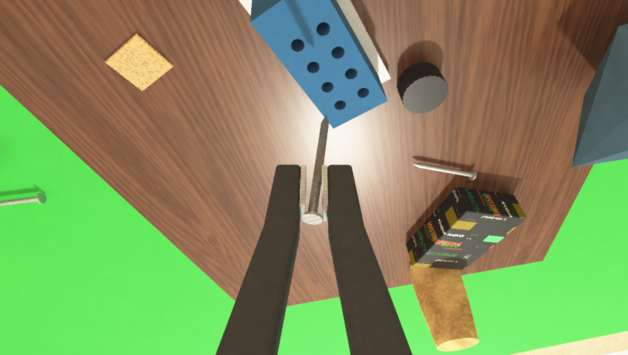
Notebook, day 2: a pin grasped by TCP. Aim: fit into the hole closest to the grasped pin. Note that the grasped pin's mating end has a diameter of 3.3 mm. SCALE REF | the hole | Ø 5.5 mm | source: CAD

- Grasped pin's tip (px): (326, 115)
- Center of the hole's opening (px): (327, 87)
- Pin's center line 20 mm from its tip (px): (320, 152)
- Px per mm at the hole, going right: 2.2
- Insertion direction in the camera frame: [-0.08, -0.75, 0.66]
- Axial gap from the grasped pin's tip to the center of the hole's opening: 20.6 mm
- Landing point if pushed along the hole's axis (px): (321, 86)

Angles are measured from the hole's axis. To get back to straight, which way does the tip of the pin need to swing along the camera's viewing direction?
Away from the camera

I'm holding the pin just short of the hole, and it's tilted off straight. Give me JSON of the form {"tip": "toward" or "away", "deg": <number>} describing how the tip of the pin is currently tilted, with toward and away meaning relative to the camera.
{"tip": "toward", "deg": 5}

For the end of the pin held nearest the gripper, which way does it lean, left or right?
left

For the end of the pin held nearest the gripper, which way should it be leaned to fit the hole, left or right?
right

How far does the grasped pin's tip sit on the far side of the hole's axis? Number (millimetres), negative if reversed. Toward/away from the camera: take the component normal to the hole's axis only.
-1.2

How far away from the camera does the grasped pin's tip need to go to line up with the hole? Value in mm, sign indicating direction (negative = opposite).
1.2
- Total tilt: 13°
